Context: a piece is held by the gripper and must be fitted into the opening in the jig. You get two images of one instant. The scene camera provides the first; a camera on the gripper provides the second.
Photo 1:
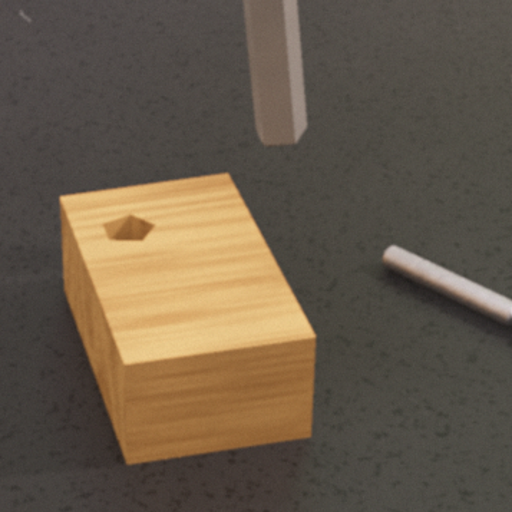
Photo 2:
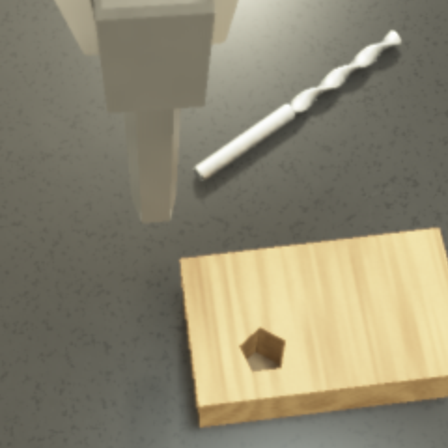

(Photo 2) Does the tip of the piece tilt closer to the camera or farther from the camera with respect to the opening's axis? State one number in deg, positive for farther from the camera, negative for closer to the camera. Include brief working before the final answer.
Tip at (154, 205)
50 mm back along its center line: (152, 108)
If it were straight, that would be at (138, 80)
The difference has a component of 26.8 px closer to the camera
At about 4.71 px/mm, that's 26.8 / 4.71 = 5.7 mm
Its top leans asin(5.7 / 50) = 7° that way, so its tip points farther from the camera
Final answer: 7

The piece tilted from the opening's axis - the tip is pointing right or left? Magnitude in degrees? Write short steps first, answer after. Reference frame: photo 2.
Tip at (154, 205)
50 mm back along its center line: (152, 108)
If it were straight, that would be at (138, 80)
The difference has a component of 15.6 px right
At about 5.55 px/mm, that's 15.6 / 5.55 = 2.8 mm
Its top leans asin(2.8 / 50) = 3° that way, so its tip points left
Final answer: left, 3°

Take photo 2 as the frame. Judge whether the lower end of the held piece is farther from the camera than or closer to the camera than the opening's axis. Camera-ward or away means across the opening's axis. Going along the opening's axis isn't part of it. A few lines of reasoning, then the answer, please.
Photo 2: tip at (154, 205), opening at (263, 350)
Photo 1: tip at (281, 135), opening at (128, 228)
Let g be the gap along the axis, d the offset away from photo 2's camera, and s the offset to the right in photo 2
s ≈ -25.2 mm
In photo 2 it looks 28.0 mm out along the axis: 0.3 g + 0.93 d + 0.21 s = 28.0
In photo 1 it looks 18.4 mm out along the axis: 0.86 g + 0.04 d - 0.52 s = 18.4
Solving: g = 4.6 mm, d = 34.3 mm
Final answer: farther
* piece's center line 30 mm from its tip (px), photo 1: (269, 8)
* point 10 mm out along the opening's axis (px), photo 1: (127, 185)
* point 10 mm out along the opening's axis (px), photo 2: (266, 337)
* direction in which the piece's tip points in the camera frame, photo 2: [-0.03, 0.26, 0.96]
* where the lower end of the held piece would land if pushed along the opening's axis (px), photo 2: (155, 213)
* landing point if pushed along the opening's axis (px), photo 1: (280, 155)
